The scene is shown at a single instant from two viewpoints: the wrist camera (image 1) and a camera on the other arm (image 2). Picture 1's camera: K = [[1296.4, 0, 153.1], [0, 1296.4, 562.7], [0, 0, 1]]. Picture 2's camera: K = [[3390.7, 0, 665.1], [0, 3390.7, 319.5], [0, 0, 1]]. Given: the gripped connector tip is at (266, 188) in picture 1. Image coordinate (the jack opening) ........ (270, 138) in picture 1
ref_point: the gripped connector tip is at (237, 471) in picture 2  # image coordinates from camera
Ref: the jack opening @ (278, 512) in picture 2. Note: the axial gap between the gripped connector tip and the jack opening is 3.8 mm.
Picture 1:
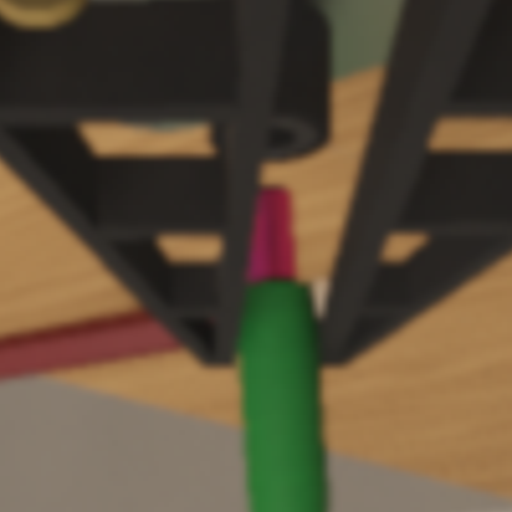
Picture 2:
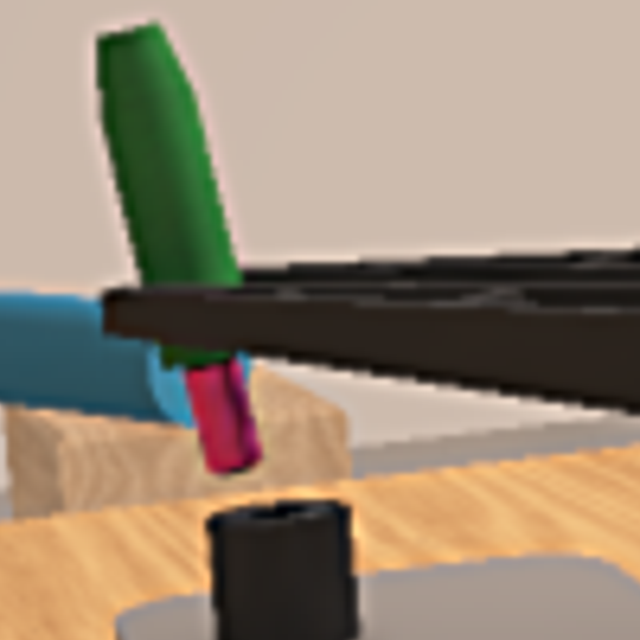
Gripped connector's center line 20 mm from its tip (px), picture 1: (279, 371)
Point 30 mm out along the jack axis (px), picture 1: (274, 414)
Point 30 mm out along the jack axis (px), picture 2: (251, 189)
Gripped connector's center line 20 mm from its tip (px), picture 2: (185, 262)
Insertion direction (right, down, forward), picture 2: [0.07, 0.99, 0.13]
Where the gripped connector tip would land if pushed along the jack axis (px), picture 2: (240, 512)
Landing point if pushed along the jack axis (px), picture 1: (266, 154)
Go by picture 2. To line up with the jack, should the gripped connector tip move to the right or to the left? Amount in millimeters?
3.4 mm right
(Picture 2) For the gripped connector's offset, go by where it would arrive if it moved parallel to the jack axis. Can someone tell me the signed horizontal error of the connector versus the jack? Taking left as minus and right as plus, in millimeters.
-3.4 mm
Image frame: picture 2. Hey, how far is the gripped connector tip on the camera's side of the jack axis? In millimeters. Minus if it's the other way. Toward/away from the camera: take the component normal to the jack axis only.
-2.1
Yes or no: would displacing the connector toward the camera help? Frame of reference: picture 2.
Yes
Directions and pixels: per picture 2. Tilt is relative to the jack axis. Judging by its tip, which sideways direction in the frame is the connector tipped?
Right
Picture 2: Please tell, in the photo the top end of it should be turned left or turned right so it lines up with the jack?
right
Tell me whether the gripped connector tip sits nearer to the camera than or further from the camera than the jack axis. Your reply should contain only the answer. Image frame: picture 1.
Further
